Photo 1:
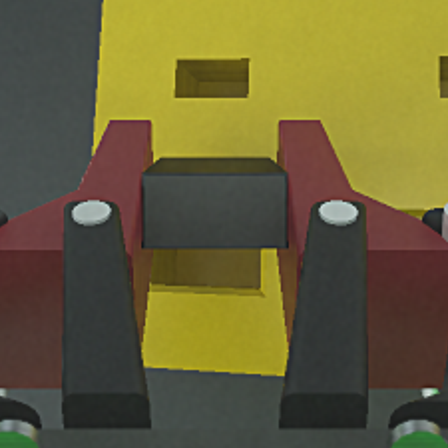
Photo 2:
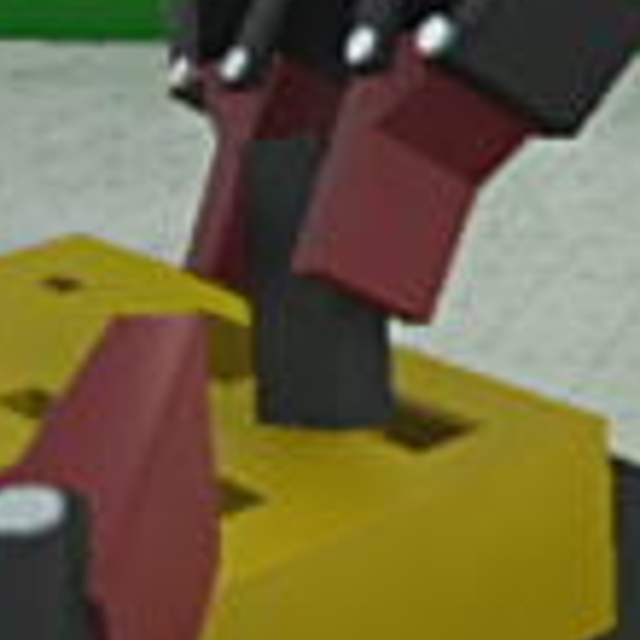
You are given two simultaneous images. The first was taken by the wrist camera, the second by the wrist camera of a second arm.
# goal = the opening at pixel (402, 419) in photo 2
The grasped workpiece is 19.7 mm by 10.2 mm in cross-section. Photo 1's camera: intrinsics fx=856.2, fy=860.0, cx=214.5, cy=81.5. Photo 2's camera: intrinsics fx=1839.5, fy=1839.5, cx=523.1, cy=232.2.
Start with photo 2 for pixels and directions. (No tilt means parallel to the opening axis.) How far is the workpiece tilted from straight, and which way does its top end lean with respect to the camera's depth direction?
16 degrees, top end away from the camera
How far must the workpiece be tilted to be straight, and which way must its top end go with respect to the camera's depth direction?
16 degrees, top end toward the camera
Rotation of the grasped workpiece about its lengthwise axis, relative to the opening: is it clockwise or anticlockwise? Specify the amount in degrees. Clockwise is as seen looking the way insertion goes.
1° anticlockwise
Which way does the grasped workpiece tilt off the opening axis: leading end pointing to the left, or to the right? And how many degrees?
1° left
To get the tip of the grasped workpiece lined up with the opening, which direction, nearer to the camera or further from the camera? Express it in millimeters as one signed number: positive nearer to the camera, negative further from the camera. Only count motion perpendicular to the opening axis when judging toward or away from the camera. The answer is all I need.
-6.0
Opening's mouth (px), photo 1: [204, 256]
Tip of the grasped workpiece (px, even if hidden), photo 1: [215, 185]
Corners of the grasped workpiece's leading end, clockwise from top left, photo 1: [163, 159], [266, 159], [266, 210], [163, 210]
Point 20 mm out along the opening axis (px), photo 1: [178, 253]
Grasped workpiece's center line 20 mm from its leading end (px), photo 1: [215, 195]
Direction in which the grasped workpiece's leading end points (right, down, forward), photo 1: [0.00, 0.03, 1.00]
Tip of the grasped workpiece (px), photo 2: [324, 424]
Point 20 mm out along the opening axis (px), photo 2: [392, 291]
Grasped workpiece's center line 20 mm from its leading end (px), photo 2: [316, 285]
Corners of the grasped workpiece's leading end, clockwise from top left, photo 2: [259, 424], [310, 416], [391, 423], [339, 432]
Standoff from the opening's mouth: 2.9 mm
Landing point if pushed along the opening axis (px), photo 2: [326, 442]
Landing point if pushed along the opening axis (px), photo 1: [218, 186]
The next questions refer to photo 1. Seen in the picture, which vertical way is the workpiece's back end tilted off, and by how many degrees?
Down, 11°
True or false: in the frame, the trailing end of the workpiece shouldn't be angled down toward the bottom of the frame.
True
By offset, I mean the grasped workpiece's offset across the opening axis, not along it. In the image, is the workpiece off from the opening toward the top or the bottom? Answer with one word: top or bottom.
top
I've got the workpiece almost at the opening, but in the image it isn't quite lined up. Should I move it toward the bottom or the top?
bottom
